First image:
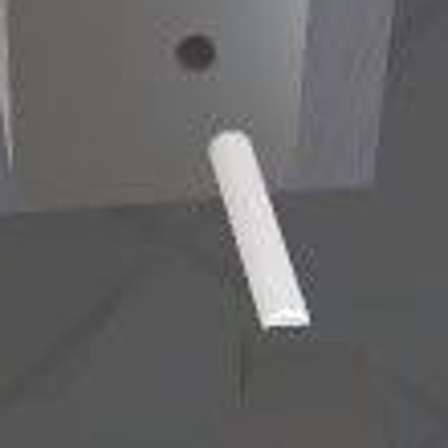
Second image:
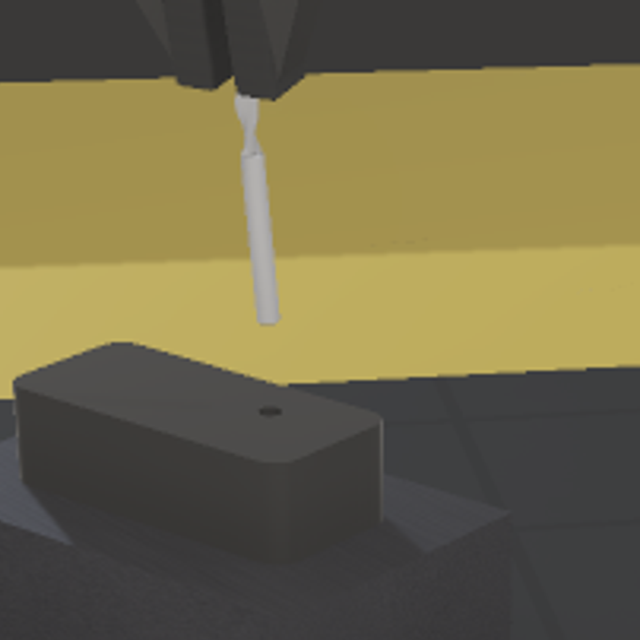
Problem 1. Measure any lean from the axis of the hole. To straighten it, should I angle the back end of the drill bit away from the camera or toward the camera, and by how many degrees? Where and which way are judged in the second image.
Toward the camera, 3 degrees

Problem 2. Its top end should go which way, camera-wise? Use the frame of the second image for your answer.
Toward the camera.

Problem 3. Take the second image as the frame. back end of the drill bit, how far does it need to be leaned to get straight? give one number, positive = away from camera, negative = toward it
-3°

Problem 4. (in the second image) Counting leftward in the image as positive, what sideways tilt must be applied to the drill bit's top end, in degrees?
-4°

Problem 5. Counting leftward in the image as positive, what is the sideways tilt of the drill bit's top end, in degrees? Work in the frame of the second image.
4°

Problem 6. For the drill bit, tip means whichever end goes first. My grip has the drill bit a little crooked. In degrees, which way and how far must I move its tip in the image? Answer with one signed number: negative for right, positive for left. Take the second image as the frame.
4°
